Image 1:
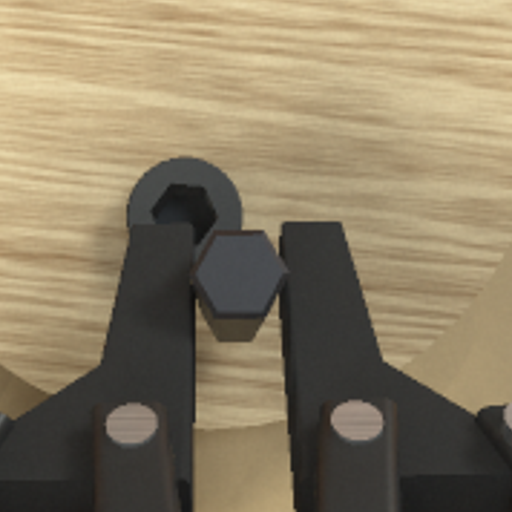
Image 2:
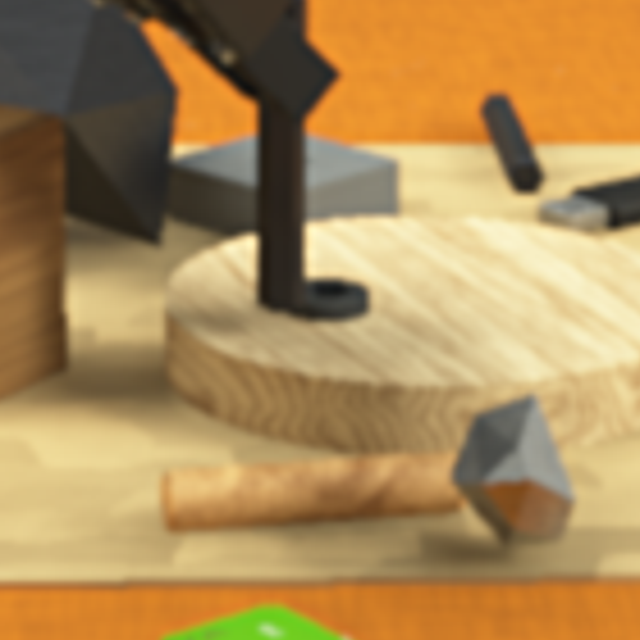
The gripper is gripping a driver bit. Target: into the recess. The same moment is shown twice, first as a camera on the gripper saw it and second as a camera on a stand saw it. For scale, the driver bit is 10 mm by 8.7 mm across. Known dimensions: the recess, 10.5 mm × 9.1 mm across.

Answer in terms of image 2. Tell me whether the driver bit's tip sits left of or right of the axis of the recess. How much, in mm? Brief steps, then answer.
Lower end at (281, 306), recess at (326, 289)
Gap along the axis ≈ 1.2 mm
Pushed straight in, it lands at (281, 311)
Its miss has a component of 45.0 px left
Scale that way ≈ 5.0 px/mm
Offset = 45.0 / 5.0 = 9.0 mm
So: 9.0 mm left
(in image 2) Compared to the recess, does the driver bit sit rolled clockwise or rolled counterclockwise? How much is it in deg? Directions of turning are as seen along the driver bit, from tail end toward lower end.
7 degrees counterclockwise
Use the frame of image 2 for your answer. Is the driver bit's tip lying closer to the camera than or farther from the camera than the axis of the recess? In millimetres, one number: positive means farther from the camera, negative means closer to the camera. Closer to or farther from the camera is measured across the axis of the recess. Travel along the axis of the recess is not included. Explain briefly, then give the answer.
Lower end at (281, 306), recess at (326, 289)
Gap along the axis ≈ 1.2 mm
Pushed straight in, it lands at (281, 311)
Its miss has a component of 21.9 px closer to the camera
Scale that way ≈ 1.59 px/mm
Offset = 21.9 / 1.59 = 13.8 mm
So: -13.8
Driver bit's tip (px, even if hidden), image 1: (234, 312)
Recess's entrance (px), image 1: (184, 214)
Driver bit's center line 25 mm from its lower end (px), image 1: (235, 300)
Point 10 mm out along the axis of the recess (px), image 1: (182, 204)
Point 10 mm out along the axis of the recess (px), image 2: (326, 243)
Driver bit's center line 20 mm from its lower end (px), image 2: (281, 209)
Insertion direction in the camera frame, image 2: [-0.02, 0.93, 0.38]
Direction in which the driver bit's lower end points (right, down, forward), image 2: [-0.02, 0.93, 0.38]
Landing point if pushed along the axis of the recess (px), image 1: (234, 312)
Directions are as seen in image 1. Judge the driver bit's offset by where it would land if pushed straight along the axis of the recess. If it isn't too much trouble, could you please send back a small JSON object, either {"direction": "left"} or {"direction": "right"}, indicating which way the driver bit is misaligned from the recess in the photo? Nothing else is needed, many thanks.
{"direction": "right"}
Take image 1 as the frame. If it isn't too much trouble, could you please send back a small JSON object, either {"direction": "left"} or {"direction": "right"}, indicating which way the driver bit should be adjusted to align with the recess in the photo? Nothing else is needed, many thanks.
{"direction": "left"}
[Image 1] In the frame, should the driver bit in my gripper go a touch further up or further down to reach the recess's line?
up
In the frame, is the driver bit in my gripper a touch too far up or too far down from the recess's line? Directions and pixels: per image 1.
down
